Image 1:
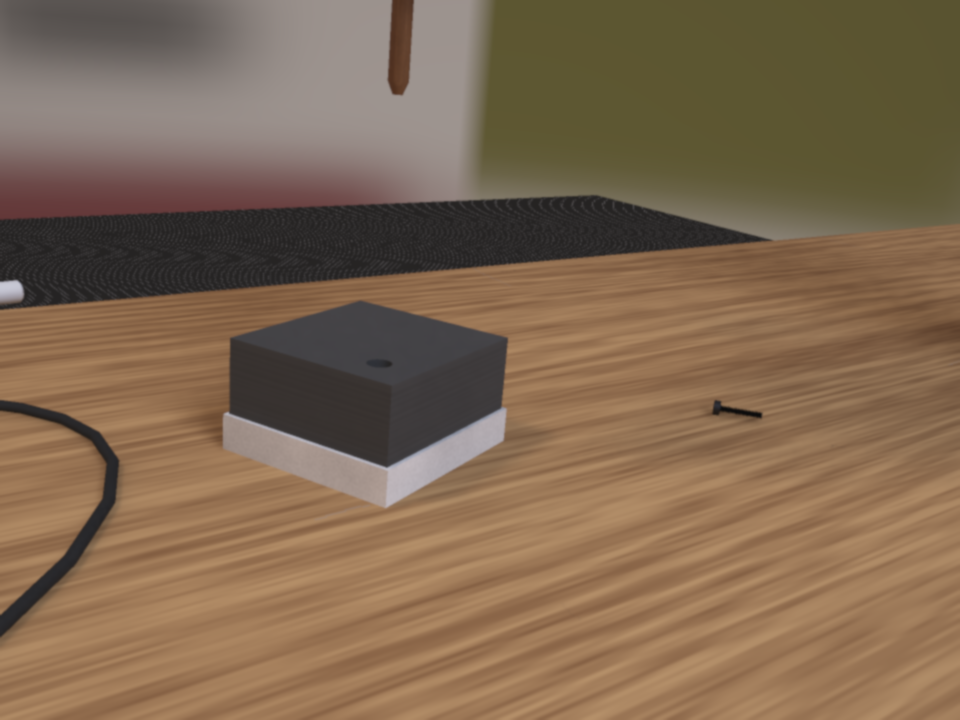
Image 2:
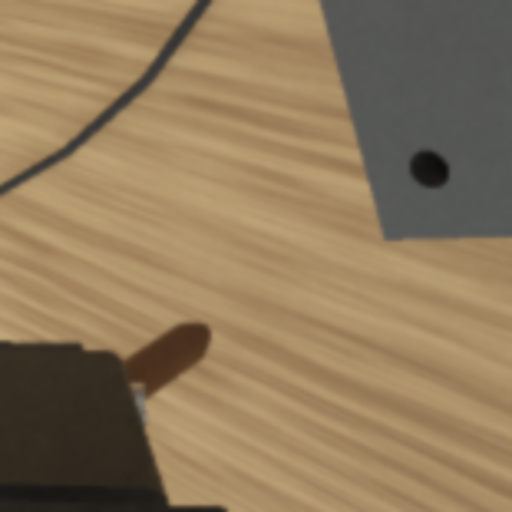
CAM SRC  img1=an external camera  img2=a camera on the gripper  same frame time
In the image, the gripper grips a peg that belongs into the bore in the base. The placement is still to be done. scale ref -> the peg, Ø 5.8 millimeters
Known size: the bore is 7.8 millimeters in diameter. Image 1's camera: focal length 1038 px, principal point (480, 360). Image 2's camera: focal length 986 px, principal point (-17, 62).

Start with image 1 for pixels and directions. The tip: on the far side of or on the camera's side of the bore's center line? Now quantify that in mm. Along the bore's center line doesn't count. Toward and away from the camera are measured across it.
camera's side, 0.4 mm
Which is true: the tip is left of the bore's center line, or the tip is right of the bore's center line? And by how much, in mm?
right, 0.8 mm
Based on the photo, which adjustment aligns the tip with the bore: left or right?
left
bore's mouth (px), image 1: (379, 363)
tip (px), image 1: (397, 94)
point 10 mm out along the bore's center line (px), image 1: (381, 330)
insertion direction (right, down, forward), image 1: [-0.08, 0.95, 0.31]
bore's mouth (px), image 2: (429, 169)
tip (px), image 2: (203, 332)
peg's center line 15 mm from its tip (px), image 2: (138, 377)
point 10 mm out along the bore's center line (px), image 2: (406, 184)
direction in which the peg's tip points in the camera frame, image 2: [0.72, -0.22, 0.66]
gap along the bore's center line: 77.1 mm
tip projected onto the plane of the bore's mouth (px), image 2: (431, 173)
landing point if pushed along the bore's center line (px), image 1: (382, 364)
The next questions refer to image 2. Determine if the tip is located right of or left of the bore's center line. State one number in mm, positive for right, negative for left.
+0.5
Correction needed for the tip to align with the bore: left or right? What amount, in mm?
left, 0.5 mm
